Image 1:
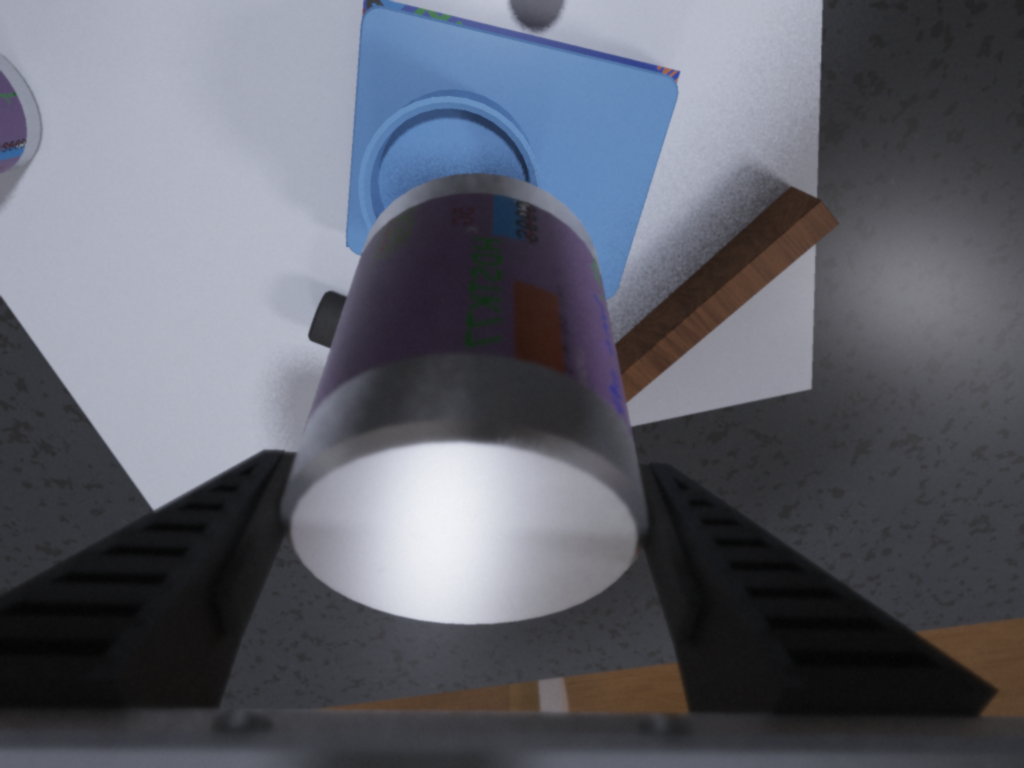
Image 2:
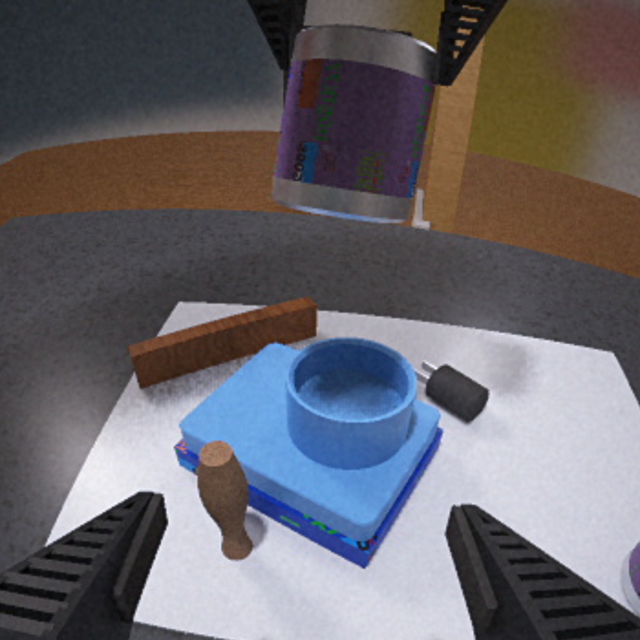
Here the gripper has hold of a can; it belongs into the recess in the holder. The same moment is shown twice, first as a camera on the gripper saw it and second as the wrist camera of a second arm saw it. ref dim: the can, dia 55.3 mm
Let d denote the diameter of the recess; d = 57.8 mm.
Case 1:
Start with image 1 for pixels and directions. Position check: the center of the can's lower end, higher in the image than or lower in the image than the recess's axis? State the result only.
Lower
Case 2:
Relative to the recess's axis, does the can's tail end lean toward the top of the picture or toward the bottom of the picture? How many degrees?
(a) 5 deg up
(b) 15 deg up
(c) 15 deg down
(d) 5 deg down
c
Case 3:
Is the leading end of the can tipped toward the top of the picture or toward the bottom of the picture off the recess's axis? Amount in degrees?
15 deg up
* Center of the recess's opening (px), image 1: [451, 198]
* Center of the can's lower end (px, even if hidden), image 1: [481, 281]
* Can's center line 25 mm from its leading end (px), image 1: [477, 352]
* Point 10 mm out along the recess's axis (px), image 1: [449, 204]
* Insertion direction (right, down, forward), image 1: [-0.03, -0.50, 0.87]
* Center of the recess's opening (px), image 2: [351, 375]
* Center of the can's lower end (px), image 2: [339, 209]
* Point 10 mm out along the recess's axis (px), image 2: [353, 359]
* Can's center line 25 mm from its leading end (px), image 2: [349, 149]
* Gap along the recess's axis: 83.6 mm
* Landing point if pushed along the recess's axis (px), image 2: [330, 368]
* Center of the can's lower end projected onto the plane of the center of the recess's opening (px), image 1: [483, 200]
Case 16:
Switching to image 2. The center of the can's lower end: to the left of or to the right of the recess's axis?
Left
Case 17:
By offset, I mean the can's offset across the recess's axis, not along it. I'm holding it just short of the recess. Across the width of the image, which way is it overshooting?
To the left.
